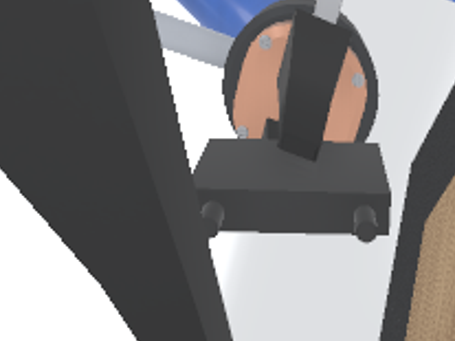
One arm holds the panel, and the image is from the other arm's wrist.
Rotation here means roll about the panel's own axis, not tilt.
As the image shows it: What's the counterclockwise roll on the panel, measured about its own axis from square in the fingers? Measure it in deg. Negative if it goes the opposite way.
18.1
